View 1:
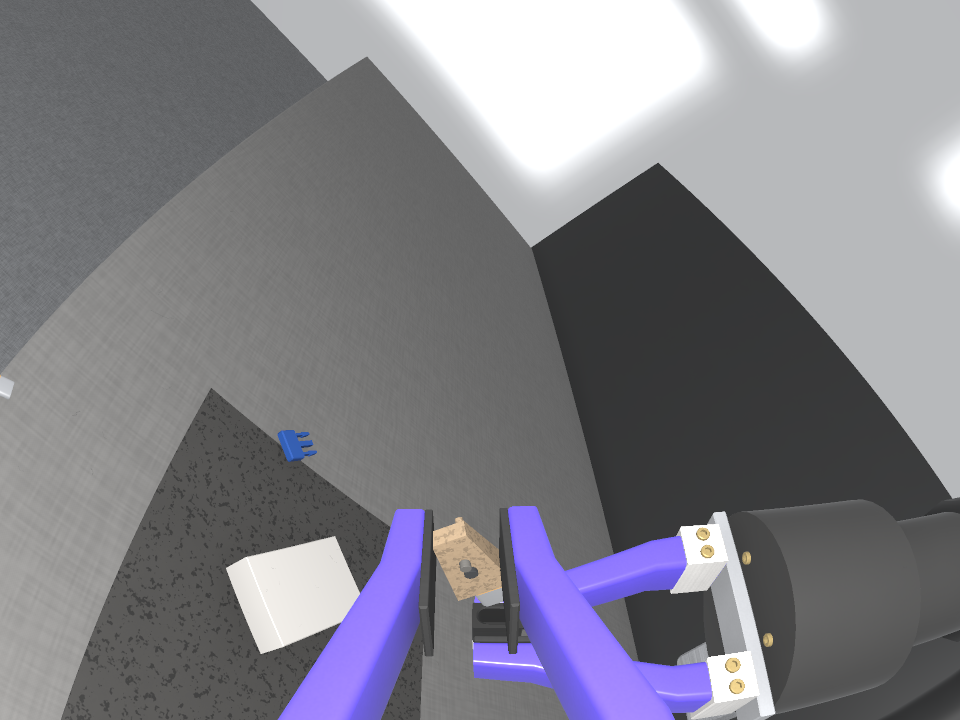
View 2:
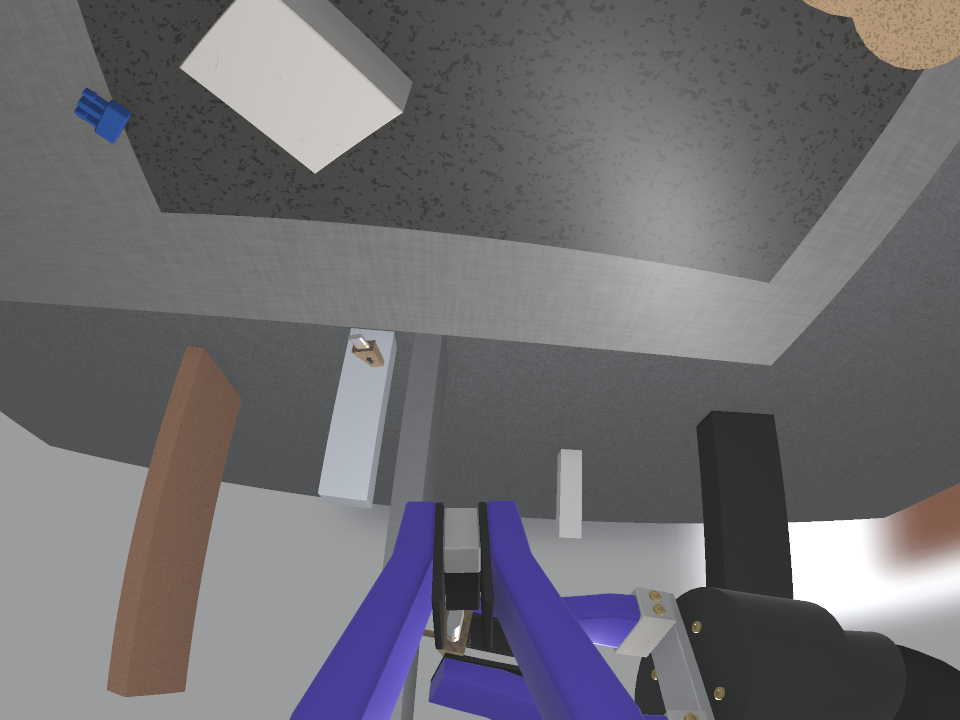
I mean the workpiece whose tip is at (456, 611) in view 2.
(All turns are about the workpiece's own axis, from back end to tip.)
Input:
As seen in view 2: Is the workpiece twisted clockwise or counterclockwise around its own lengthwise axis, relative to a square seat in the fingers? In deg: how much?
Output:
clockwise, 7°
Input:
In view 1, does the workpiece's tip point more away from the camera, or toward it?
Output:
away
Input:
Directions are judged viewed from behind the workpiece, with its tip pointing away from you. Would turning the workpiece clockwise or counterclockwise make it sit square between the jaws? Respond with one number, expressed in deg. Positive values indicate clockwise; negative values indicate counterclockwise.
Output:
7
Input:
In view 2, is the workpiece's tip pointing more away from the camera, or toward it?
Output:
toward
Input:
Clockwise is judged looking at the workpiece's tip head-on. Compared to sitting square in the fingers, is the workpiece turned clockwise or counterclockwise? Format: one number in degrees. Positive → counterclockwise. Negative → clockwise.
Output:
-7
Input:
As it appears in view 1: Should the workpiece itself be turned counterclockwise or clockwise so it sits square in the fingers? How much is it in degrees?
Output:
clockwise, 7°
